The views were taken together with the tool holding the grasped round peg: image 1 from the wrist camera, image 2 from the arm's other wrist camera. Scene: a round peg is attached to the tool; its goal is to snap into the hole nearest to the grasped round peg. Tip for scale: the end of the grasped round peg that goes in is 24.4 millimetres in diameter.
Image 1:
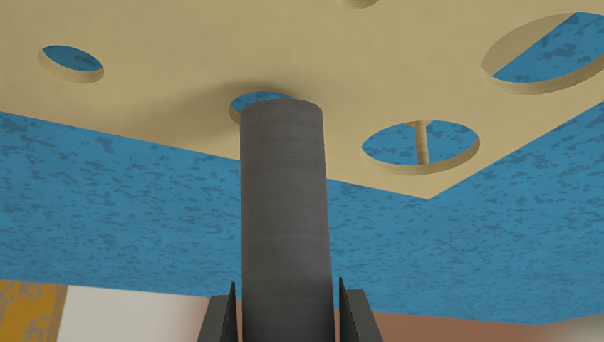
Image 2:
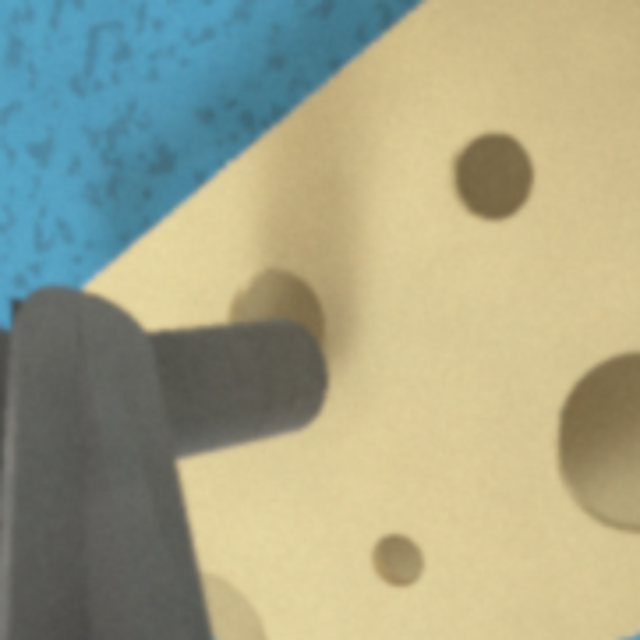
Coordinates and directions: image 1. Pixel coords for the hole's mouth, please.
(267, 113)
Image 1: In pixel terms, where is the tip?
(281, 115)
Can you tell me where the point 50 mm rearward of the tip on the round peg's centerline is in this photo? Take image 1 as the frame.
(287, 288)
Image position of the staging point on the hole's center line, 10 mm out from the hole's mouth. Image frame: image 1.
(265, 141)
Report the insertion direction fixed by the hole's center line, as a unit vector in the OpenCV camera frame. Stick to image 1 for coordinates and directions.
[0.02, -0.90, 0.43]
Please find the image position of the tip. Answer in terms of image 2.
(282, 375)
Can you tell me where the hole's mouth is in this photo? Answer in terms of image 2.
(275, 325)
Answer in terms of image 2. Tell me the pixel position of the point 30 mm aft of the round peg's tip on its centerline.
(180, 393)
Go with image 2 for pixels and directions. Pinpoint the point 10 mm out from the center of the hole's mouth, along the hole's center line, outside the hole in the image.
(251, 331)
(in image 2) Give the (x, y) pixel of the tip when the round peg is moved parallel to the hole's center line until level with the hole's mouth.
(297, 370)
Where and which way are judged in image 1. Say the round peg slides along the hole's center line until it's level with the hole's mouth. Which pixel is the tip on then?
(281, 96)
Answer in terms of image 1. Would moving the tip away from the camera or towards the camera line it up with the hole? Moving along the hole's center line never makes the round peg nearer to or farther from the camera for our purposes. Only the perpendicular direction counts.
away
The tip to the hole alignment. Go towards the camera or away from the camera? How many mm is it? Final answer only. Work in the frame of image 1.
away, 10.2 mm
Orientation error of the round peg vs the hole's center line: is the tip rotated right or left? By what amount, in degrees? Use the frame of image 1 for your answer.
left, 4.2°
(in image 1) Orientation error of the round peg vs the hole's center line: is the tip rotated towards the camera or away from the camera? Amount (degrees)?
towards, 9.7°
